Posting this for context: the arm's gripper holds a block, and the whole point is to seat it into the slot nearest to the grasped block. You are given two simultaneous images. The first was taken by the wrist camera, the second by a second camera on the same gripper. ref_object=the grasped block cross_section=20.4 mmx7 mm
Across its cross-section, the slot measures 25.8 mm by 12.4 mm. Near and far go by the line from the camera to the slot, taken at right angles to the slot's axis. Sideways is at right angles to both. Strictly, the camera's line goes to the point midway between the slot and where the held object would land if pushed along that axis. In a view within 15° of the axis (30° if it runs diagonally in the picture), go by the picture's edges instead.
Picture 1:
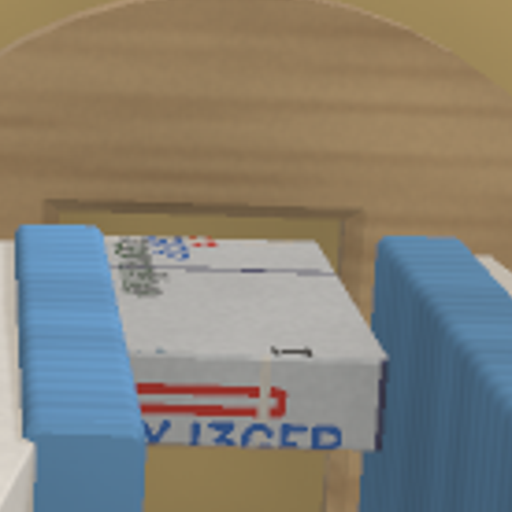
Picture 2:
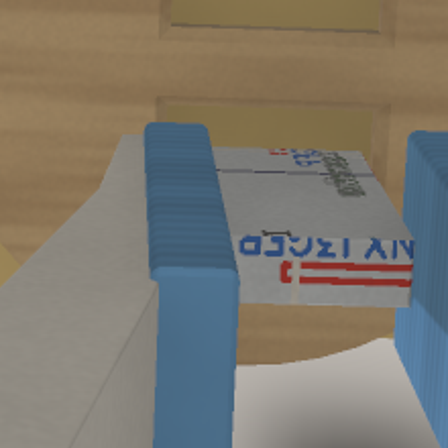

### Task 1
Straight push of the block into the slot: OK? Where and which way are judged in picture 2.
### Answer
Yes. It's lined up and straight, so push it straight in.

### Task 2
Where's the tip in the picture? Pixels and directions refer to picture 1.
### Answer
(198, 275)

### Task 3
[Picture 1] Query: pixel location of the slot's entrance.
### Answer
(200, 286)

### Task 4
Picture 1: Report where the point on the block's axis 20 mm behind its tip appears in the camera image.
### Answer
(225, 349)

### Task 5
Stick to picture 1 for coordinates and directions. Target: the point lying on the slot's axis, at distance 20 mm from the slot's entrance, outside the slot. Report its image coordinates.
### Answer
(228, 360)

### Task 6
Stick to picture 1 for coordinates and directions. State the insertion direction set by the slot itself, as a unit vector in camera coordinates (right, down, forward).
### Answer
[0.00, -0.16, 0.99]

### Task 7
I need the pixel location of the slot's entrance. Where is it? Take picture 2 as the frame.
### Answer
(270, 159)

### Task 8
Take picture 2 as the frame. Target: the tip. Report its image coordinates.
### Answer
(275, 175)

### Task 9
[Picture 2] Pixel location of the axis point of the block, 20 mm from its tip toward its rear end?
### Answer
(295, 232)

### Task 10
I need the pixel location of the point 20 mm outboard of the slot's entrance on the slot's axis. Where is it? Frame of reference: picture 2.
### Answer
(289, 213)

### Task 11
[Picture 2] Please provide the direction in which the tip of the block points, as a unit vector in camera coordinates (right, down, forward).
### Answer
[-0.01, -0.16, 0.99]

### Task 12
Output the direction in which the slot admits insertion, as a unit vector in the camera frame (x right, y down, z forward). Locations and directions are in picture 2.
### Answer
[0.00, -0.16, 0.99]

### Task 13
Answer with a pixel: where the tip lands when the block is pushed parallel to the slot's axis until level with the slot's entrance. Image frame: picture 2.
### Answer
(273, 171)

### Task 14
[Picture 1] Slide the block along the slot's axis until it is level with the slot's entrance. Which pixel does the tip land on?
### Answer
(196, 270)
